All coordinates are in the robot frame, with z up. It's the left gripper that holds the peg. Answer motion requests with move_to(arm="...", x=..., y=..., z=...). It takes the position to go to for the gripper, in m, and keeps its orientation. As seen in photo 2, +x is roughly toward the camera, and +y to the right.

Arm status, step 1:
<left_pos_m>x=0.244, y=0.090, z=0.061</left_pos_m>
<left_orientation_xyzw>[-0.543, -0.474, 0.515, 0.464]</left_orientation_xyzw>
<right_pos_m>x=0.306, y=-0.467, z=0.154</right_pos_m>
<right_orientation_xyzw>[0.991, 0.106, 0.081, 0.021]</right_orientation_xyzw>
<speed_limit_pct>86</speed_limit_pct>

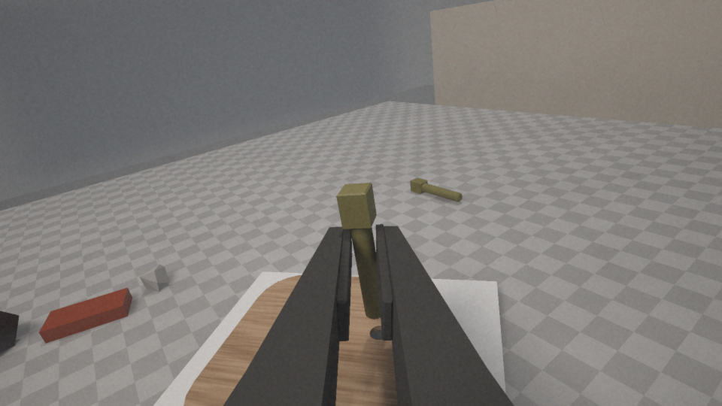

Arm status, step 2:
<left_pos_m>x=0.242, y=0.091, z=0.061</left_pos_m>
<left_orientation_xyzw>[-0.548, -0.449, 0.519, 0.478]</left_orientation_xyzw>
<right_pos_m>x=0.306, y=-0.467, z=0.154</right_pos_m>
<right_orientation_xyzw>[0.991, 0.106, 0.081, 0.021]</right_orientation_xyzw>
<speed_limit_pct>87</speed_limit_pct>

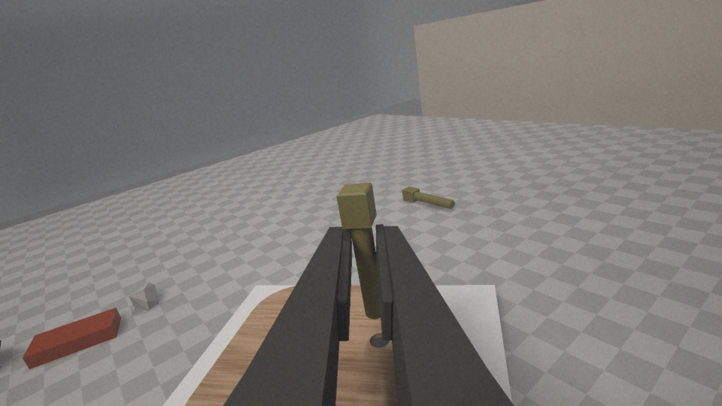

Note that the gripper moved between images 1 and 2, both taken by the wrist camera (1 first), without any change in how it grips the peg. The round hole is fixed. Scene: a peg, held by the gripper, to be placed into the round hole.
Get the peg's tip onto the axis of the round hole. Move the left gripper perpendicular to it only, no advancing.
move_to(arm="left", x=0.245, y=0.091, z=0.061)
